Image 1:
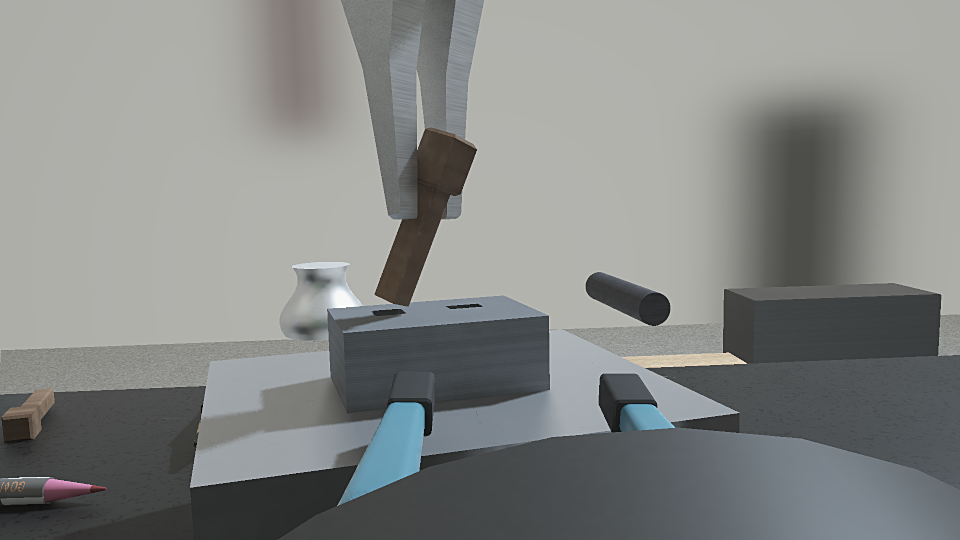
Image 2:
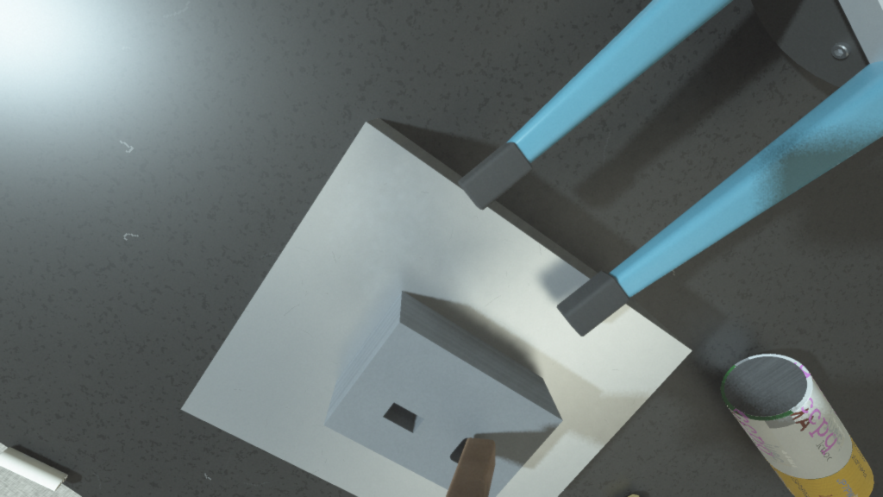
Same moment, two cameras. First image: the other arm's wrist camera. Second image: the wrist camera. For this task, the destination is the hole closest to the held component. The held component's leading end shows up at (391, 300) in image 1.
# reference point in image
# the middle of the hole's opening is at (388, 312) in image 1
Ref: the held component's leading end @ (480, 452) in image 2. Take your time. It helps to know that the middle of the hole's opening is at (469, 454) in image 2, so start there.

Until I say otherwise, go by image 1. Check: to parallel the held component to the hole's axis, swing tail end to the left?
yes
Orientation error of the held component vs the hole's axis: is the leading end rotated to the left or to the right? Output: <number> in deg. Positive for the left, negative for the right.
22
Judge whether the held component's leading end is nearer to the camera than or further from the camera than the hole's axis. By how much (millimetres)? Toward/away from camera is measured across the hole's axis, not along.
nearer, 5 mm
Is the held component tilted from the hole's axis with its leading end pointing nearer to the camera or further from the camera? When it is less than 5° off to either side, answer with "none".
none
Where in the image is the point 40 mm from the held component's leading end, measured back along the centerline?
(443, 161)
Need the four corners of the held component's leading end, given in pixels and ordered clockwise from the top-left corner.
(372, 294), (390, 297), (410, 307), (392, 303)
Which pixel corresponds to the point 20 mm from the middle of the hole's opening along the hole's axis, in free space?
(385, 240)
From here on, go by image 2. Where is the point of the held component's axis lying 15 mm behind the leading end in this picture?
(471, 483)
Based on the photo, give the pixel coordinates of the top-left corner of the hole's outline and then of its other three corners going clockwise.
(465, 436), (491, 450), (472, 471), (447, 458)
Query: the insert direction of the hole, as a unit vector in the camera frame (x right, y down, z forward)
[-0.06, -0.28, 0.96]
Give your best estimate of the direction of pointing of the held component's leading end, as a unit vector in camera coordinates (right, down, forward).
[0.22, -0.02, 0.97]
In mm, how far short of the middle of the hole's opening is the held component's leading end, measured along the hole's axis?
4 mm
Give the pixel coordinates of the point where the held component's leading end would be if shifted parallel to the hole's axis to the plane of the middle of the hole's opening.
(478, 442)
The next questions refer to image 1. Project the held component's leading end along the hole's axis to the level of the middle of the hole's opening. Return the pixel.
(392, 315)
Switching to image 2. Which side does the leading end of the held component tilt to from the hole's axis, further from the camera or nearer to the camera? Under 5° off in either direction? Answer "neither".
further
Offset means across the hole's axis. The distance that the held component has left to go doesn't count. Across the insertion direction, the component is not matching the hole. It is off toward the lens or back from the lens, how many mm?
Toward the lens, 3 mm.
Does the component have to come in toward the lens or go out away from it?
out
